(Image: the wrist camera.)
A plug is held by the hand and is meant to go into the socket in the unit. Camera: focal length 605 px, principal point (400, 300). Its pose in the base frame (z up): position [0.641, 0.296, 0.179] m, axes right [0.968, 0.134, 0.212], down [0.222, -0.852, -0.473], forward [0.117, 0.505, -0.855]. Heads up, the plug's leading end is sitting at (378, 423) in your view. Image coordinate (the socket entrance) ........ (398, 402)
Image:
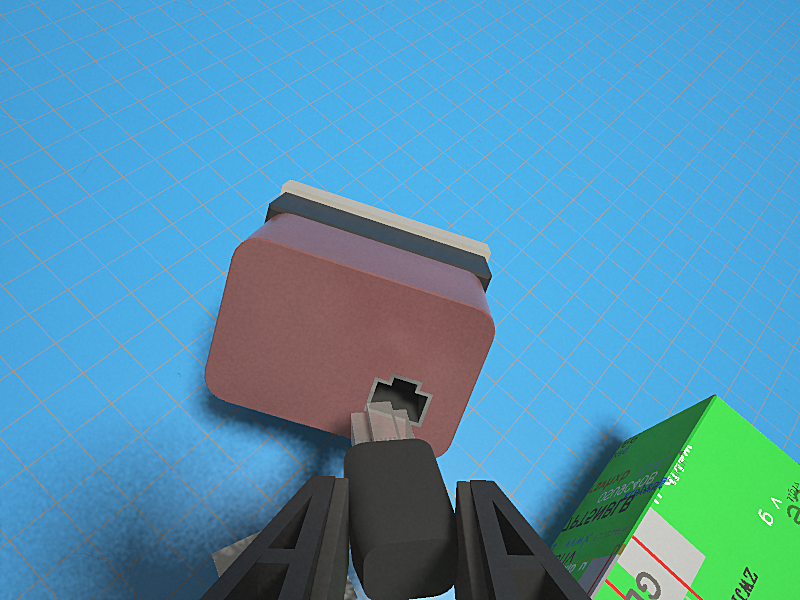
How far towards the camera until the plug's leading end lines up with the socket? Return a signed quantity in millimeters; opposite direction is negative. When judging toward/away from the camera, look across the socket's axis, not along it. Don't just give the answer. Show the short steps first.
Tip at (378, 423), socket at (398, 402)
Gap along the axis ≈ 15.1 mm
Pushed straight in, it lands at (382, 390)
Its miss has a component of 10.1 px nearer to the camera
Scale that way ≈ 3.81 px/mm
Offset = 10.1 / 3.81 = 2.7 mm
Answer: -2.7
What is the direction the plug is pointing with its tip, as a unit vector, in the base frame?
[-0.13, 0.76, -0.64]
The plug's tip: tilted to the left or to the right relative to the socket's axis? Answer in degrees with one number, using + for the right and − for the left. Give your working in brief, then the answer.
Tip at (378, 423)
30 mm back along its center line: (401, 525)
If it were straight, that would be at (365, 518)
The difference has a component of 35.9 px to the right
At about 6.08 px/mm, that's 35.9 / 6.08 = 5.9 mm
Its tail end leans asin(5.9 / 30) = 11° that way, so its tip points to the left
Answer: -11
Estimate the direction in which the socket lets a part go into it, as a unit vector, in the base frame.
[0.07, 0.76, -0.65]
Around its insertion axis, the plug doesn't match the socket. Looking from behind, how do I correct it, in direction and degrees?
Clockwise by 17°
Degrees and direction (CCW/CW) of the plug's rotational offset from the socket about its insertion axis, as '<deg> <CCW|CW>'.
17 CCW
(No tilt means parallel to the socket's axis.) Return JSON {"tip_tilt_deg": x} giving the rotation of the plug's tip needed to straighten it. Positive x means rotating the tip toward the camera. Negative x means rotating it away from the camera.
{"tip_tilt_deg": -2}
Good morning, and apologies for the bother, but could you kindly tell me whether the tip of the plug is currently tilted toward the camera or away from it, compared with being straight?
Toward
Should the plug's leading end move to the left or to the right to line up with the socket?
Right
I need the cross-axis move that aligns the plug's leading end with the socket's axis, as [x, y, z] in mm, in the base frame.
[4.3, -1.6, -1.3]
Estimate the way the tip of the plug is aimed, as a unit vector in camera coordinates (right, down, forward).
[-0.16, -0.37, 0.91]
